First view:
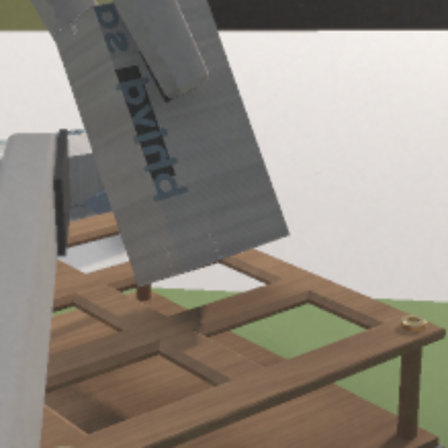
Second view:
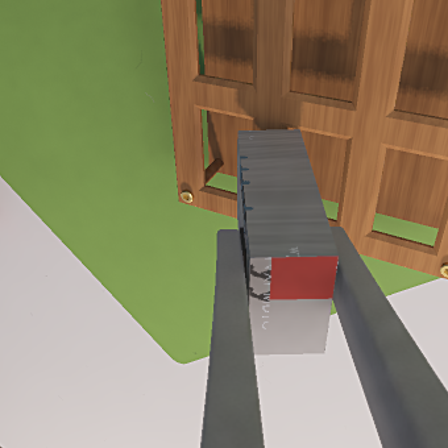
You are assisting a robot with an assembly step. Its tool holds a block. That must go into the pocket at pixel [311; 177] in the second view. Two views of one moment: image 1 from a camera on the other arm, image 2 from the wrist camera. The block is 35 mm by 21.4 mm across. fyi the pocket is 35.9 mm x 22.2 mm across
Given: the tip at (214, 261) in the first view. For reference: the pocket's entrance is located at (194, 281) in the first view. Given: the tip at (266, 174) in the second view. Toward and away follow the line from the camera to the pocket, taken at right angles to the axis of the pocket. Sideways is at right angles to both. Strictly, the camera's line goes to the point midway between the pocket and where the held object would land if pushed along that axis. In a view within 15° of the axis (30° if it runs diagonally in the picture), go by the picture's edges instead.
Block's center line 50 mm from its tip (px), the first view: (150, 77)
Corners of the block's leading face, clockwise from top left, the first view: (138, 287), (241, 251), (290, 235), (184, 272)
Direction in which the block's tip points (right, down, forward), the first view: [0.32, 0.94, -0.12]
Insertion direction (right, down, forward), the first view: [0.01, 0.97, 0.26]
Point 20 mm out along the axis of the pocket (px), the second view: (291, 206)
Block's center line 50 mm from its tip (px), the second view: (282, 262)
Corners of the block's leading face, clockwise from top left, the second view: (237, 130), (299, 129), (293, 213), (237, 214)
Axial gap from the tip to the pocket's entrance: 11 mm
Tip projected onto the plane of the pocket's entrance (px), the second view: (278, 159)
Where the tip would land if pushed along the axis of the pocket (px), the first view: (214, 301)

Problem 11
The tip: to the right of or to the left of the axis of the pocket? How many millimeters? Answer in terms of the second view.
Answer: Left, 14 mm

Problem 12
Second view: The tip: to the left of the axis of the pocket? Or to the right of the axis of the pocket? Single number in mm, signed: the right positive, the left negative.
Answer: -14

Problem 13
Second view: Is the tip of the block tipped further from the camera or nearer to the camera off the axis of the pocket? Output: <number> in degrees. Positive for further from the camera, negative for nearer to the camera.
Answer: 16.2

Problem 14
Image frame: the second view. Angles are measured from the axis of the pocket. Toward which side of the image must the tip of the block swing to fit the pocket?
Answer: Right

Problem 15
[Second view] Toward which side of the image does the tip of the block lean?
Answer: Left

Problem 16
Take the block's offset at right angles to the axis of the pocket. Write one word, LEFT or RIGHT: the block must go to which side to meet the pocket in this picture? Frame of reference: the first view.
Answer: LEFT
